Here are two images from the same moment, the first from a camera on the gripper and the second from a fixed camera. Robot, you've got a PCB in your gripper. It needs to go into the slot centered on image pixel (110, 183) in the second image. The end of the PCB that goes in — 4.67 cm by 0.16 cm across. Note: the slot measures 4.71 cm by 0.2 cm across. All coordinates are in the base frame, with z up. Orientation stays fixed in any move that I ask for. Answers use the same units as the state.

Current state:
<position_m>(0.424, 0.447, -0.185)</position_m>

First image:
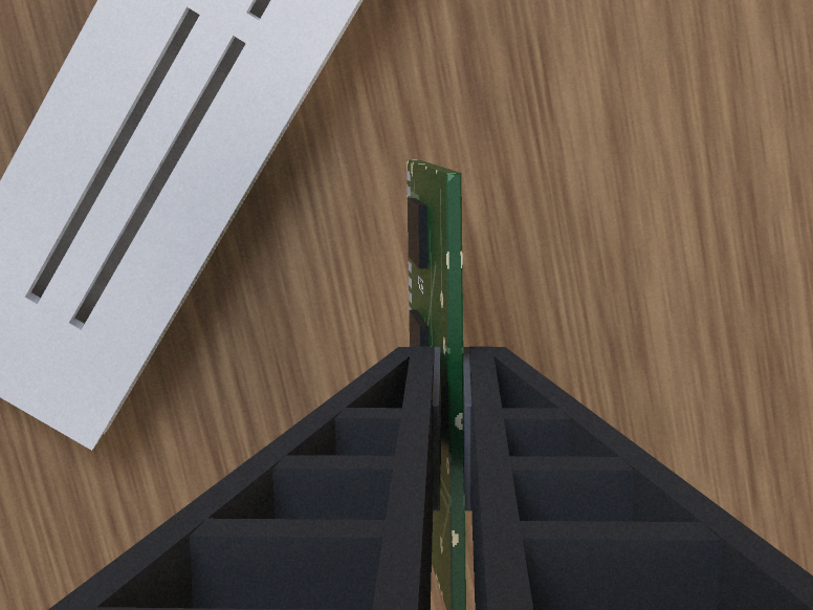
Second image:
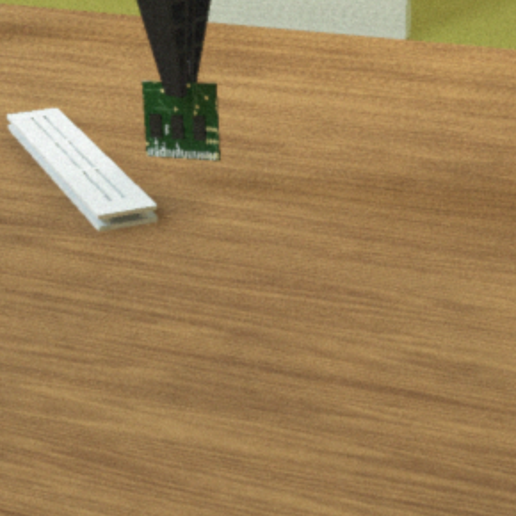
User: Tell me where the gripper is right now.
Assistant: (0.424, 0.447, -0.185)
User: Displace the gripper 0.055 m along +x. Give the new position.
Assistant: (0.479, 0.447, -0.185)
